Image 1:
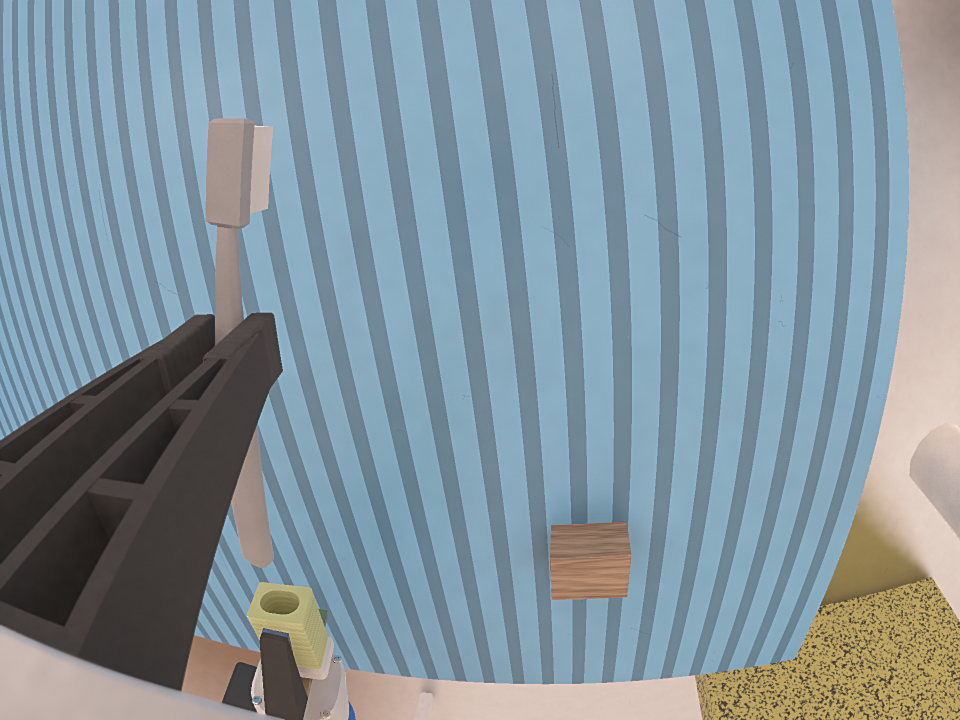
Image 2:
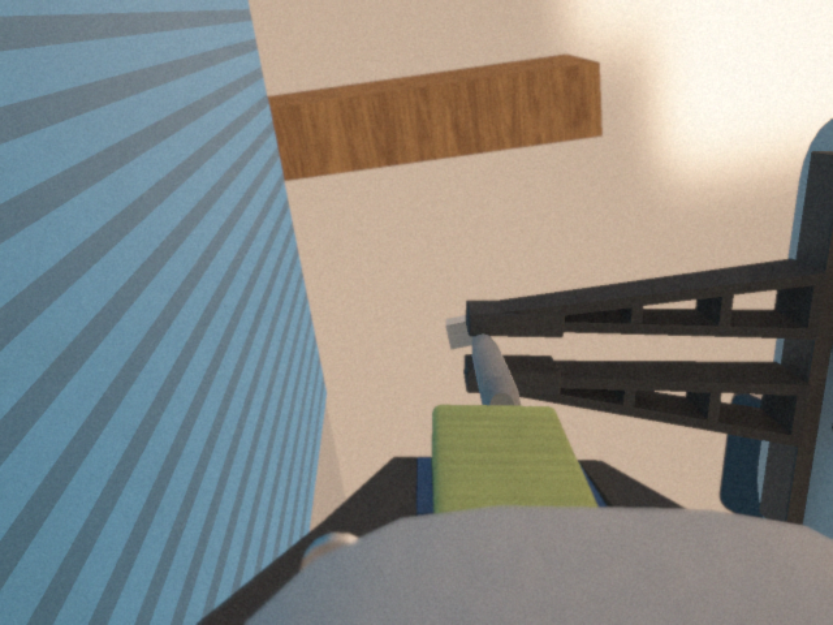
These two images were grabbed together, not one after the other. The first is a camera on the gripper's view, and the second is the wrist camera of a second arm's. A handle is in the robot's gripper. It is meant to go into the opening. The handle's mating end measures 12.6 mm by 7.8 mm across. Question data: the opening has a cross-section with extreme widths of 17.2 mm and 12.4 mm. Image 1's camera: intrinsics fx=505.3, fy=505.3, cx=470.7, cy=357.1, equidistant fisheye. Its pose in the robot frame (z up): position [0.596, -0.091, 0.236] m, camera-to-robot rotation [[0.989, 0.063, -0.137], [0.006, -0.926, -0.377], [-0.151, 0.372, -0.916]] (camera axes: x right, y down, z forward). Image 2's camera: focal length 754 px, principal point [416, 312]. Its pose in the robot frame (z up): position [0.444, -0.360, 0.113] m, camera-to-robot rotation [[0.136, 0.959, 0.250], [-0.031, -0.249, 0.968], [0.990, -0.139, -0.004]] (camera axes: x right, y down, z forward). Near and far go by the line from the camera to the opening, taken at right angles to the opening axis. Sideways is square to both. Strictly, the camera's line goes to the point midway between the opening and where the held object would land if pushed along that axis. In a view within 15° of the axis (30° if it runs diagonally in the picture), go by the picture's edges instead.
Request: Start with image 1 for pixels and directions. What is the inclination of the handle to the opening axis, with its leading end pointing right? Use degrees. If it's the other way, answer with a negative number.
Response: -6

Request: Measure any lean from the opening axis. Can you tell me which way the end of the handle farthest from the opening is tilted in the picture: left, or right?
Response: Right

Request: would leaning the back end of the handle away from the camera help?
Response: yes

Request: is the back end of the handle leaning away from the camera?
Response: no

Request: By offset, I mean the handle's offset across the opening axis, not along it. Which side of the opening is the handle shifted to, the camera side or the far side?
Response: The camera side, 4.8 mm.

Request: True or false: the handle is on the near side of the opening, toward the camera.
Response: True

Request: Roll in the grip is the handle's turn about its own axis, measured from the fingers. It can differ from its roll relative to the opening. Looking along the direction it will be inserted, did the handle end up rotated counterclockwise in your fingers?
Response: No

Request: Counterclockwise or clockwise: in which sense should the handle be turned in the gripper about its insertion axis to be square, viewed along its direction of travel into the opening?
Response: Counterclockwise

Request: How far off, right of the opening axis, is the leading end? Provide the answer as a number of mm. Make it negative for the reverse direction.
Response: -1.8

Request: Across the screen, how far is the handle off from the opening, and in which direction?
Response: 1.8 mm to the left

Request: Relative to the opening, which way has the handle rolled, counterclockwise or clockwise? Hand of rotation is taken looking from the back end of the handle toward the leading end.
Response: clockwise
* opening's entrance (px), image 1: [279, 602]
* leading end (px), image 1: [259, 561]
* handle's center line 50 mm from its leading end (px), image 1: [241, 455]
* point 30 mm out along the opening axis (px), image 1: [260, 552]
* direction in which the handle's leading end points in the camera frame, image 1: [-0.15, 0.89, 0.44]
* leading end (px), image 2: [503, 411]
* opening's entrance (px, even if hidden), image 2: [491, 476]
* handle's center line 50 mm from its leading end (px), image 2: [489, 366]
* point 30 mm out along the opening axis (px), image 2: [478, 406]
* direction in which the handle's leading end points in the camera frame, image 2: [-0.04, 0.11, -0.99]
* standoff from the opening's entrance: 30.3 mm
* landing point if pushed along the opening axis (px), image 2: [522, 483]
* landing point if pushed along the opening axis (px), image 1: [279, 611]
